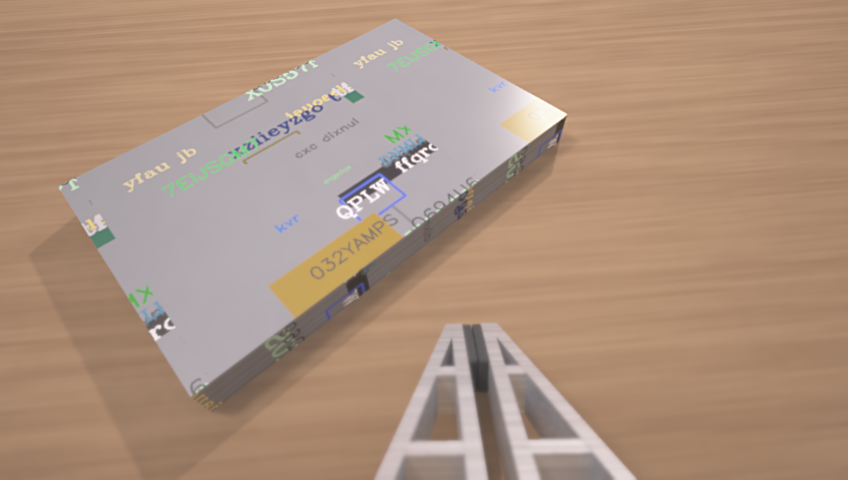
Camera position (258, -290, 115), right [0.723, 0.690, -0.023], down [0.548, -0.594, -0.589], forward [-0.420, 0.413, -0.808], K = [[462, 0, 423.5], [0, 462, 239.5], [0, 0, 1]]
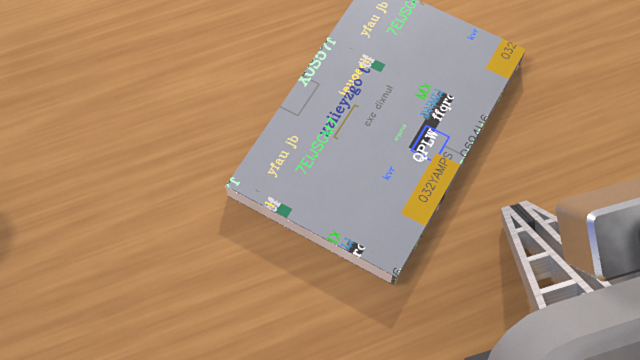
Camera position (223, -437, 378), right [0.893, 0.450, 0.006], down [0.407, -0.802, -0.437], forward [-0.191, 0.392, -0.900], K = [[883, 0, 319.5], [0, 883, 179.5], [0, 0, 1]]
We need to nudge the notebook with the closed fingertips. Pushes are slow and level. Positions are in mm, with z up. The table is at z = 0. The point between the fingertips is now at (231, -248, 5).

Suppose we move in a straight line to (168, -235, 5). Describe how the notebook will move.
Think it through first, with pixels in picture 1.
The push goes from (471, 338) to (346, 186).
In picture 1, it goes mostly up.
The center of mass is at (328, 161).
The push's line passes through the center of mass.
Pushing up, through the center of mass, slides it with almost no turn.
Answer: It slides along with almost no turn.
